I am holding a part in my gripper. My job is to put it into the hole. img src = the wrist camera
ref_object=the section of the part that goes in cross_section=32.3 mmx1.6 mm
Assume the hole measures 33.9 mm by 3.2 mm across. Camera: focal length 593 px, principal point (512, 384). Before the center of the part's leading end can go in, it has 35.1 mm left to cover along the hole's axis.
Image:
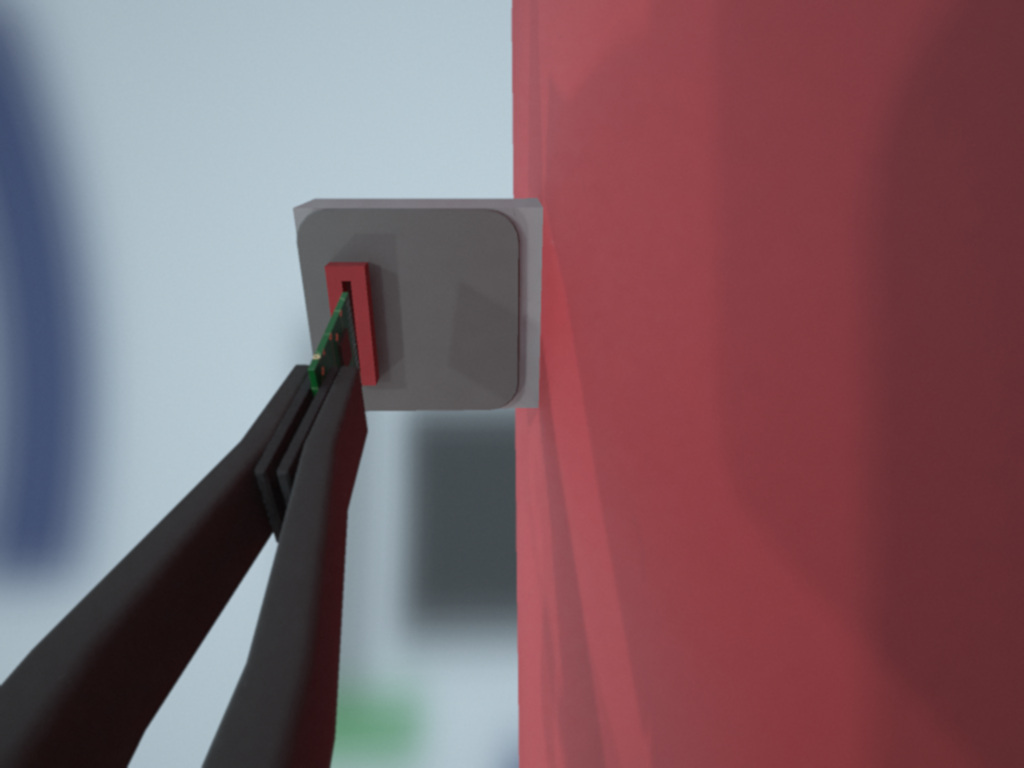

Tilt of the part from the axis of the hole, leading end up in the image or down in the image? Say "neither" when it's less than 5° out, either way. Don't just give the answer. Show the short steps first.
Leading end at (353, 341)
10 mm back along its center line: (346, 360)
If it were straight, that would be at (345, 353)
The difference has a component of 6.8 px down in the image
At about 3.36 px/mm, that's 6.8 / 3.36 = 2.0 mm
Its tail end leans asin(2.0 / 10) = 12° that way, so its leading end points up in the image
Answer: up
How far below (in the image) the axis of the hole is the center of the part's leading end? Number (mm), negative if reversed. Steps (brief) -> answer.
Leading end at (353, 341), hole at (351, 328)
Gap along the axis ≈ 35.1 mm
Pushed straight in, it lands at (374, 307)
Its miss has a component of 20.8 px up in the image
Scale that way ≈ 2.75 px/mm
Offset = 20.8 / 2.75 = 7.6 mm
Answer: -7.6
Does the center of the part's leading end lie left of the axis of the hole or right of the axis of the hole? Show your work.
Leading end at (353, 341), hole at (351, 328)
Gap along the axis ≈ 35.1 mm
Pushed straight in, it lands at (374, 307)
Its miss has a component of 25.7 px right
Scale that way ≈ 2.87 px/mm
Offset = 25.7 / 2.87 = 9.0 mm
Answer: right
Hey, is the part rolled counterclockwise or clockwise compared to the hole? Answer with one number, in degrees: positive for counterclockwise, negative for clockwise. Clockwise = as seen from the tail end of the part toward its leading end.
-1
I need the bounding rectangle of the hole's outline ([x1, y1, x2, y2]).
[341, 281, 360, 372]
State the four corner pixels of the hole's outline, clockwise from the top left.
(341, 281), (350, 281), (360, 372), (352, 372)
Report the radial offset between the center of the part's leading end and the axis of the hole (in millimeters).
11.7 mm
